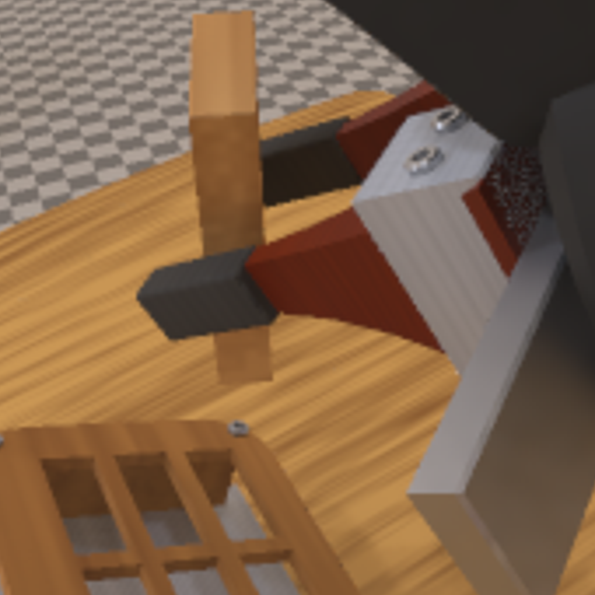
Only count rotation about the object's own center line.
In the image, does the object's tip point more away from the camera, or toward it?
away
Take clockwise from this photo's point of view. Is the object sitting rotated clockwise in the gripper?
no
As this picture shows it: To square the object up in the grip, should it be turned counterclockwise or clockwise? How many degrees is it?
28 deg clockwise
